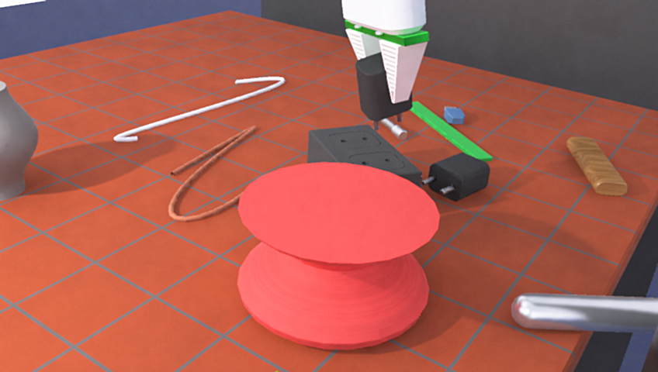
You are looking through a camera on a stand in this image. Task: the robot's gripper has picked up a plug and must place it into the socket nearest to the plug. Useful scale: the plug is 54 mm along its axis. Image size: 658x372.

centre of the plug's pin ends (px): (388, 125)
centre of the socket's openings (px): (376, 161)
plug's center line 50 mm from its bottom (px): (382, 65)
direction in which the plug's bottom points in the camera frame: [0.13, 0.75, 0.65]
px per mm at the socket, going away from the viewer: 0.6
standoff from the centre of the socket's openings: 28.9 mm
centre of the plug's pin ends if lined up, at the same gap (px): (380, 126)
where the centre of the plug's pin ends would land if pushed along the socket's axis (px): (384, 160)

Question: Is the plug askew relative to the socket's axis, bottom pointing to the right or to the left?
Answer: right

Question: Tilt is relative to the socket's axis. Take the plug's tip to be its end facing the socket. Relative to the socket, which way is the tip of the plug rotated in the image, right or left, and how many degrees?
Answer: Right, 9 degrees

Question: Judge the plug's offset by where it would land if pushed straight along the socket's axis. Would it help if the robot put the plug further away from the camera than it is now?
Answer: No

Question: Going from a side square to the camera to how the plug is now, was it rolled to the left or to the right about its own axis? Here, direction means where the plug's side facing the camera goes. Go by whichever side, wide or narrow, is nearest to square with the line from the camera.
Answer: right

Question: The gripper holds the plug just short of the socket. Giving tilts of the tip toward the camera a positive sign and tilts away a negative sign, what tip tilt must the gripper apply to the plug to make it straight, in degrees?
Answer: +14°

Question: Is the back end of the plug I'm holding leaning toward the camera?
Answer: Yes.
